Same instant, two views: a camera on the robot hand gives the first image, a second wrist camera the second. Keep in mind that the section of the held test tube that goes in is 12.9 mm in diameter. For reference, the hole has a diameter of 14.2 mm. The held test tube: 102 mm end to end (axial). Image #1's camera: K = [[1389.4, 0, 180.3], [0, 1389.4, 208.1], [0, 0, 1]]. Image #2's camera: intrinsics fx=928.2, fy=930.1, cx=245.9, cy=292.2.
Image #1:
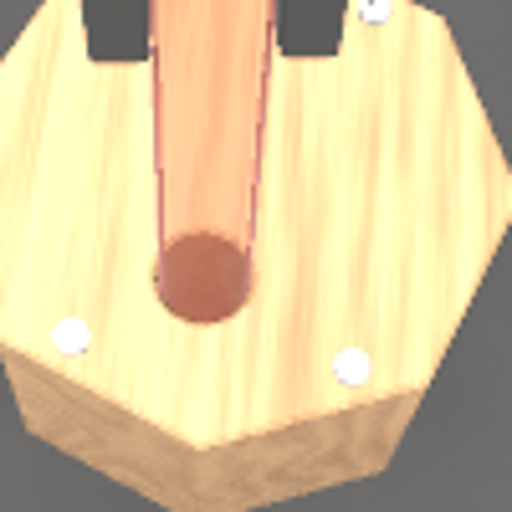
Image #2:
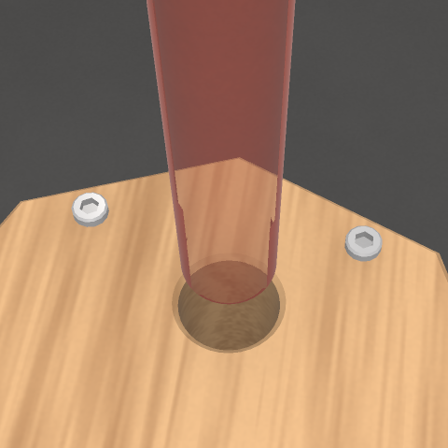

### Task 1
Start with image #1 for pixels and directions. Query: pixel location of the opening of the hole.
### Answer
(203, 276)
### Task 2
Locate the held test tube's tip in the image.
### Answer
(204, 282)
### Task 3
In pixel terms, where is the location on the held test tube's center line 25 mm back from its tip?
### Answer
(207, 195)
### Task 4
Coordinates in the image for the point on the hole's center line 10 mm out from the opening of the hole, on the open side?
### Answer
(204, 248)
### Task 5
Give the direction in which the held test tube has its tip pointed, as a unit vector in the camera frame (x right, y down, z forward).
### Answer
[0.00, 0.48, 0.87]
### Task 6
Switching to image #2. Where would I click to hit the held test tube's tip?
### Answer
(228, 264)
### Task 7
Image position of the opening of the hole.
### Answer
(228, 301)
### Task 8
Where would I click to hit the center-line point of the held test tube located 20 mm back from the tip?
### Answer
(226, 184)
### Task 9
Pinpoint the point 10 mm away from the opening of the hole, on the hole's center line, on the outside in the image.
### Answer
(227, 263)
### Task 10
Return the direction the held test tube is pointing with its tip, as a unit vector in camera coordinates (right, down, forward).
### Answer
[0.00, 0.43, 0.90]
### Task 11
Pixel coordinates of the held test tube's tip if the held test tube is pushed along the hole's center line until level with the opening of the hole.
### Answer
(229, 282)
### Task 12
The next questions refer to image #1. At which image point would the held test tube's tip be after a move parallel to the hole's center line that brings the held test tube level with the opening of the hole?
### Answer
(204, 295)
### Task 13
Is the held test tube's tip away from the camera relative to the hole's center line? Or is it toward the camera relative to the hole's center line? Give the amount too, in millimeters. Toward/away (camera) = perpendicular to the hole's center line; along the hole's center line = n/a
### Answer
3.1 mm toward
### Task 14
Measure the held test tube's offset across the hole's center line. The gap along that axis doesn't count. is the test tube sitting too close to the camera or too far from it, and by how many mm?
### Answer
too close to the camera, 3.1 mm
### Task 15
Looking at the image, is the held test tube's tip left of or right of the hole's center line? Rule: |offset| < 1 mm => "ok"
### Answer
ok
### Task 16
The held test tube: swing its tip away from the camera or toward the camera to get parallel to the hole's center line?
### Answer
Away
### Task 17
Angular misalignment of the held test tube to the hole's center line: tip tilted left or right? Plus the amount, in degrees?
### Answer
0 degrees
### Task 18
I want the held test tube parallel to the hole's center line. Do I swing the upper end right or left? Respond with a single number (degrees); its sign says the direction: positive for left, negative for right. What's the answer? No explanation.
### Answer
0
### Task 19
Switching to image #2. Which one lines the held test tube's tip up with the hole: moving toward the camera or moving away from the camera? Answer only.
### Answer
Toward
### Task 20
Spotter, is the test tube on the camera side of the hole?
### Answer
No
